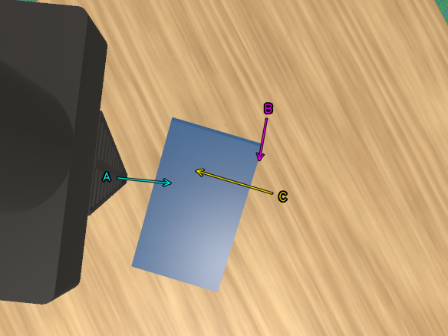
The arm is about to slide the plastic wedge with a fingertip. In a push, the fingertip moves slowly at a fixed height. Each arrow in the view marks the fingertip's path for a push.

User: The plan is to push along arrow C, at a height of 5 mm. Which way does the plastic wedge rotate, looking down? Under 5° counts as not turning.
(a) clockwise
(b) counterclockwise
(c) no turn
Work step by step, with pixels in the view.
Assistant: The push goes from (272, 193) to (196, 170).
In the view, it goes mostly left.
The center of mass is at (201, 188).
The push's line passes above the center of mass.
Pushing left, above the center of mass, turns it counterclockwise.
Answer: b
